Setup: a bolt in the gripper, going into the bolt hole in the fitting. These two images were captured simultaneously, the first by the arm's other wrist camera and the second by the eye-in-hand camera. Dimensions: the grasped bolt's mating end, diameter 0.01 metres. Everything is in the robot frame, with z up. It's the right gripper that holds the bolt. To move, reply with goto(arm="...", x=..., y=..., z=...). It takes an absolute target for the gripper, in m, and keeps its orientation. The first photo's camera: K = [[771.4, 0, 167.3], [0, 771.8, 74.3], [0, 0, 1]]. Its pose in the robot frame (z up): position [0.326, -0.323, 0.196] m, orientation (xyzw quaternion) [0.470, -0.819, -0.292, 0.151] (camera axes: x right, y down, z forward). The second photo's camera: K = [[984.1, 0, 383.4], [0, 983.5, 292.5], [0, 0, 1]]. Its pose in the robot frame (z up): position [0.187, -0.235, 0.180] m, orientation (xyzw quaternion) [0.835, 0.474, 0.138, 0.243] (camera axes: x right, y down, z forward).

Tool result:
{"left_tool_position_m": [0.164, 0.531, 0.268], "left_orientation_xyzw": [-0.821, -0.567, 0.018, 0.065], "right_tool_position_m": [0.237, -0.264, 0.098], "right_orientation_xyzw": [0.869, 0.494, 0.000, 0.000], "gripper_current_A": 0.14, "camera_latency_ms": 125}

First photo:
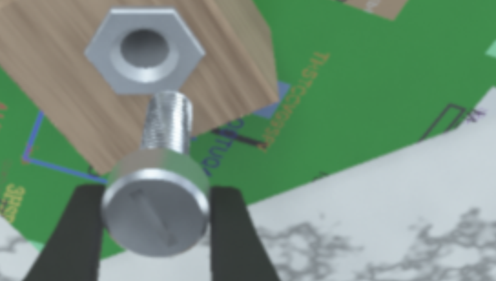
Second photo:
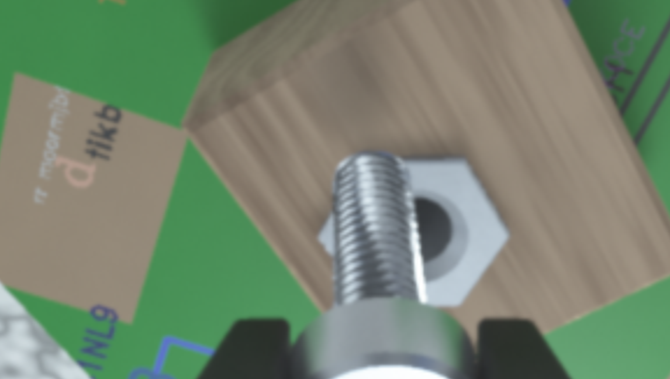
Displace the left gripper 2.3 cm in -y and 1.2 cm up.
goto(arm="left", x=0.164, y=0.508, z=0.280)
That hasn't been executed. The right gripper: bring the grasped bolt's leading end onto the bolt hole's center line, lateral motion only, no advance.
goto(arm="right", x=0.249, y=-0.265, z=0.098)
